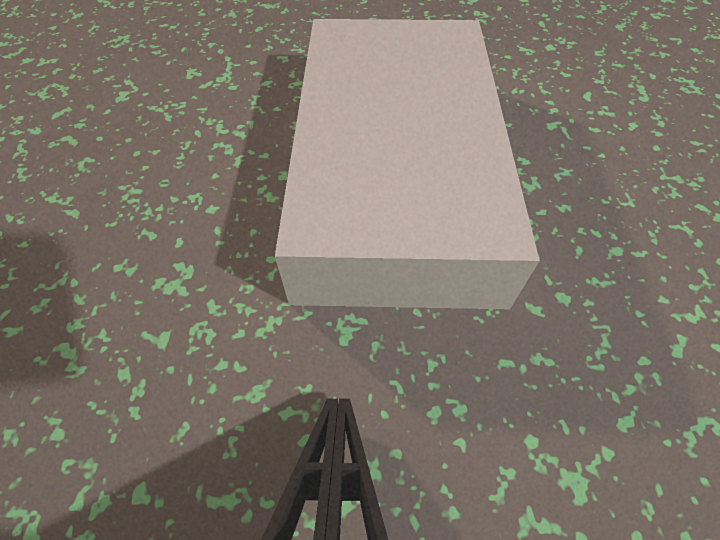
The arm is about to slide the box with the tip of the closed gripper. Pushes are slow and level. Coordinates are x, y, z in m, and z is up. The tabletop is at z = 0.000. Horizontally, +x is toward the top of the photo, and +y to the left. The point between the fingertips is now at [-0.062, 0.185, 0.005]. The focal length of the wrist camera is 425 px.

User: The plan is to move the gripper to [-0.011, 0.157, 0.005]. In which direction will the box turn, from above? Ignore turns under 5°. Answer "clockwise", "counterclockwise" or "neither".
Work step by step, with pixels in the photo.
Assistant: The push goes from [338, 408] to [440, 232].
In the photo, it goes mostly up.
The center of mass is at [397, 142]. Projected to the push's height, it's at [395, 159].
The push's line passes right of the center of mass.
Pushing up, right of the center of mass, turns it counterclockwise.
Answer: counterclockwise

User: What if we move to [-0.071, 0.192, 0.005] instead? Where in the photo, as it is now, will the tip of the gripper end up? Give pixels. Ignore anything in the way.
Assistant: [306, 455]

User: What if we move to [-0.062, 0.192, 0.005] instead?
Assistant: [309, 408]
